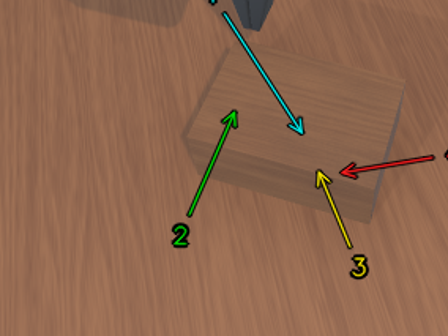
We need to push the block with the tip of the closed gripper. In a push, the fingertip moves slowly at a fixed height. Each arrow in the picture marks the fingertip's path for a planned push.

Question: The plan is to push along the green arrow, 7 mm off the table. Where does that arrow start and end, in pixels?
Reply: From [189, 215] to [234, 112]

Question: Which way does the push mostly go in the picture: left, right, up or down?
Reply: up

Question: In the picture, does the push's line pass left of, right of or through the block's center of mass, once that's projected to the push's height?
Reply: Left of it

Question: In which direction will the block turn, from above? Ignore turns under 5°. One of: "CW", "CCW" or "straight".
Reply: CW
